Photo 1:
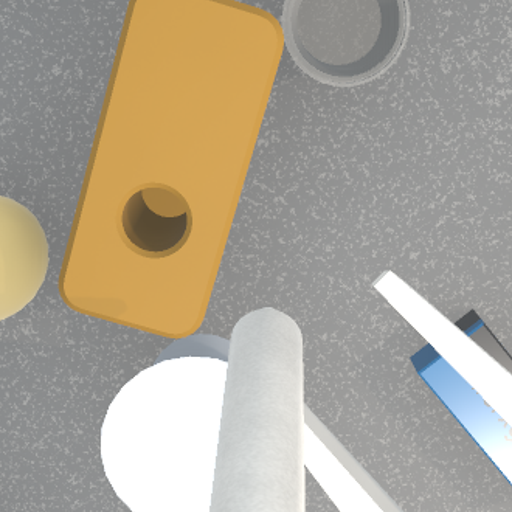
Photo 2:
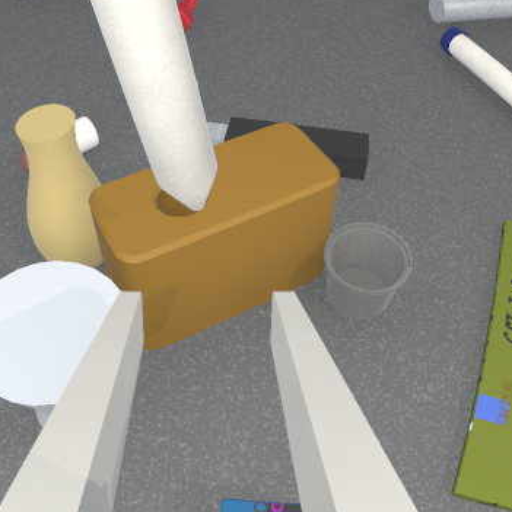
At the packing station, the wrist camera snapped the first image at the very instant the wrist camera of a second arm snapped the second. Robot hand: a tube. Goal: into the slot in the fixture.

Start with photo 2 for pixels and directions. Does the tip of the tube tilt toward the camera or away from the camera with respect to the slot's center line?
Away

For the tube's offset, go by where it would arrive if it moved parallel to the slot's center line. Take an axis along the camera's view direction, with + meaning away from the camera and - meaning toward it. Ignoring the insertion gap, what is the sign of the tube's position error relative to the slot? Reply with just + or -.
-

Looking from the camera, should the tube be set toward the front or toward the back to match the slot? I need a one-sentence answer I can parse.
It should be set toward the back.

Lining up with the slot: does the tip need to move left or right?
Left

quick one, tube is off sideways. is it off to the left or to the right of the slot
to the right
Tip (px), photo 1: [267, 314]
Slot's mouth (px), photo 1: [154, 220]
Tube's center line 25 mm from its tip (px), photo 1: [265, 367]
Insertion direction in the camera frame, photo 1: [0.00, -0.27, 0.96]
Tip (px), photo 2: [197, 205]
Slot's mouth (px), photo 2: [180, 196]
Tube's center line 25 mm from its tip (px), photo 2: [175, 135]
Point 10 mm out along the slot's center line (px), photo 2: [178, 173]
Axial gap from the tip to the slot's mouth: 27 mm
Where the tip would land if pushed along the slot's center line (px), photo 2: [201, 271]
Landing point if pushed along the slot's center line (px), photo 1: [265, 285]

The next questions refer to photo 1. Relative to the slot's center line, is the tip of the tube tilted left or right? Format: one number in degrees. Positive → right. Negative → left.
2

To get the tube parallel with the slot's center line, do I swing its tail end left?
No
